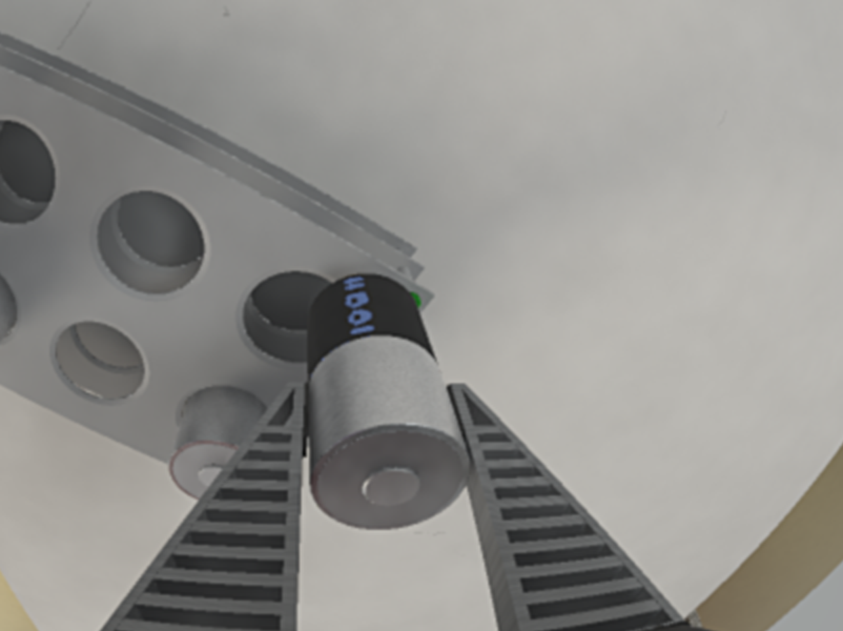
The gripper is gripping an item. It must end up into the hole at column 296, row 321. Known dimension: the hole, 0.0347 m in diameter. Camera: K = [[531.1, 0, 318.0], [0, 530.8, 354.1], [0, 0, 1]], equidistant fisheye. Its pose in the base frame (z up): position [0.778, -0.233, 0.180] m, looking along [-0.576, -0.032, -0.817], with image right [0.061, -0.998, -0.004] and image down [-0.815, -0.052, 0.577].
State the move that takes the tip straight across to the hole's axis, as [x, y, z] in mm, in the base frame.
[-7.6, 19.7, 0.0]

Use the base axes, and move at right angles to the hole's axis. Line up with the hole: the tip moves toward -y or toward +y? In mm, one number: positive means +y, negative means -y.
19.7

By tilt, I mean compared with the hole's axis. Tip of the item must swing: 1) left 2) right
2

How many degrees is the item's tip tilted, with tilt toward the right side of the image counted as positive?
-2°

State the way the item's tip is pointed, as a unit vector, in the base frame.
[0.00, 0.03, -1.00]

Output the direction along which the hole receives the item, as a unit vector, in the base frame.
[0.00, 0.00, -1.00]

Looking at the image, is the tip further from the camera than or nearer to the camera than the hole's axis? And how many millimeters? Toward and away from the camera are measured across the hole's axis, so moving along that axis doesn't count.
Nearer, 5.8 mm

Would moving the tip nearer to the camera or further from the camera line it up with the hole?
Further

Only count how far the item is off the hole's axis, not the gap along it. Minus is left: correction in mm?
-20.3 mm

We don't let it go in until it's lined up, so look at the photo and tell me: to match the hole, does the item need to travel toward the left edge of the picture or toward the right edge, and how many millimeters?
Toward the left edge, 20.3 mm

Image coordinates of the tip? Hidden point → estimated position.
(363, 323)

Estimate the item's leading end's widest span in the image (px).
112 px

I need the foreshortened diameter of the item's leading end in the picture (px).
95 px

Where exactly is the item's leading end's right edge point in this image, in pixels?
(419, 321)

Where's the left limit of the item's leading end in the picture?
(307, 325)

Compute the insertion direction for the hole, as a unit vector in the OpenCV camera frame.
[0.00, -0.58, 0.82]

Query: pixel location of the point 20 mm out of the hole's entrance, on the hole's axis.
(293, 358)

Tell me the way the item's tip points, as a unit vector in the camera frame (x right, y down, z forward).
[-0.02, -0.58, 0.82]

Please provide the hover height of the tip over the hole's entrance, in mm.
11.3 mm

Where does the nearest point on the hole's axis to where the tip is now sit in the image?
(295, 341)

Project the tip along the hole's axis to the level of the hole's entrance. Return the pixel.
(361, 304)
